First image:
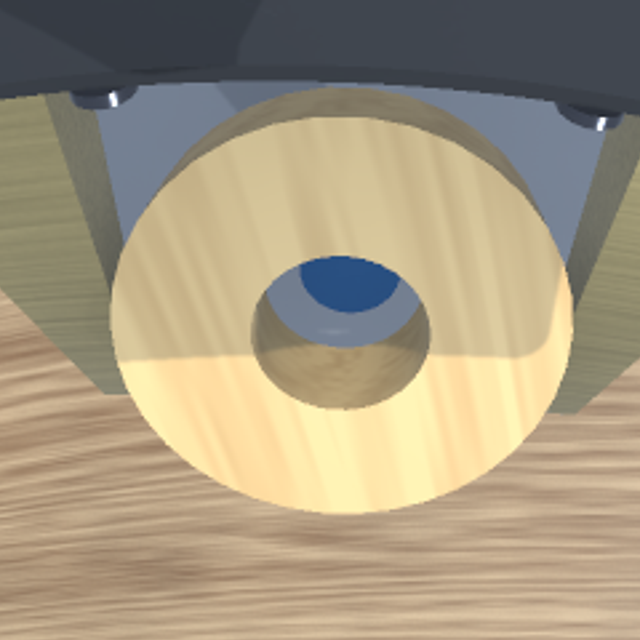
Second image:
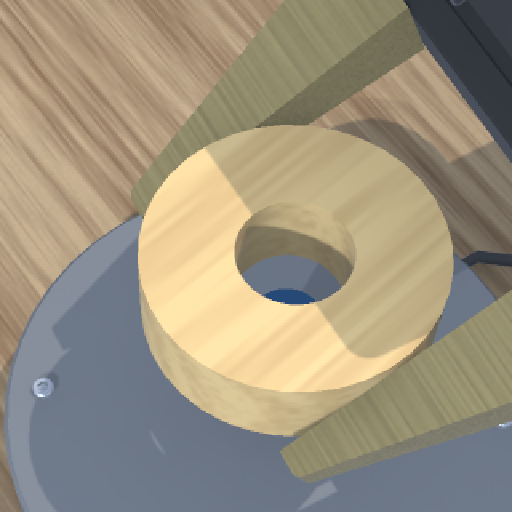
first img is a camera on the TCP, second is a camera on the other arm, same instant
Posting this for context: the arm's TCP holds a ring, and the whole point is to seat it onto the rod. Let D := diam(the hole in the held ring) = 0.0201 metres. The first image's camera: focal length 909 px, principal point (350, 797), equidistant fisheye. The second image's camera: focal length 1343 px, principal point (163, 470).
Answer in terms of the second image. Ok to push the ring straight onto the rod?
Yes. It's lined up and straight, so slide it straight on.
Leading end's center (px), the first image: (344, 280)
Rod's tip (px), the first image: (350, 269)
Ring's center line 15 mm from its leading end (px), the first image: (340, 331)
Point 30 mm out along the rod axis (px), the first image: (343, 377)
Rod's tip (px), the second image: (287, 320)
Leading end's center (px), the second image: (288, 303)
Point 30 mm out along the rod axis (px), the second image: (299, 223)
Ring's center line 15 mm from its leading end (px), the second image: (294, 256)
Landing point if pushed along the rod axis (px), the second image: (286, 316)
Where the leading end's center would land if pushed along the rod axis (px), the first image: (345, 267)
